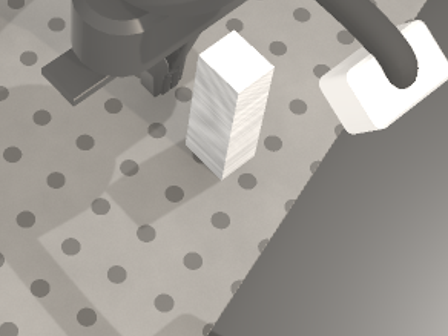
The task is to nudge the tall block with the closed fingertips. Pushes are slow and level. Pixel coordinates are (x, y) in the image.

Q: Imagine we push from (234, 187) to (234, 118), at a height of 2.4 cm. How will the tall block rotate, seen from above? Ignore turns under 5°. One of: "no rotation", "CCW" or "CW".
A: CCW
